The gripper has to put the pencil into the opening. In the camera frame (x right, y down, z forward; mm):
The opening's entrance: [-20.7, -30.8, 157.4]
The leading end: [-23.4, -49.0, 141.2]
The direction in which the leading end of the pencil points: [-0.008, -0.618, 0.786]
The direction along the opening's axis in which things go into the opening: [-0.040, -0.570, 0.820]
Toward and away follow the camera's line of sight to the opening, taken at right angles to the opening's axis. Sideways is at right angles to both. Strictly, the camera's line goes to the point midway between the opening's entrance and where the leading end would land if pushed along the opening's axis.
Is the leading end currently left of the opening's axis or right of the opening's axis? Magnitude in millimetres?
9.8 mm left
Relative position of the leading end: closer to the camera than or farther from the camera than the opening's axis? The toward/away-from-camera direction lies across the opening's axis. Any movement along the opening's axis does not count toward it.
Closer
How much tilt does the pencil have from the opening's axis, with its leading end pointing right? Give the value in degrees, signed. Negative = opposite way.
1
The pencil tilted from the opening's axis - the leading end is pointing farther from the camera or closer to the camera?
Closer
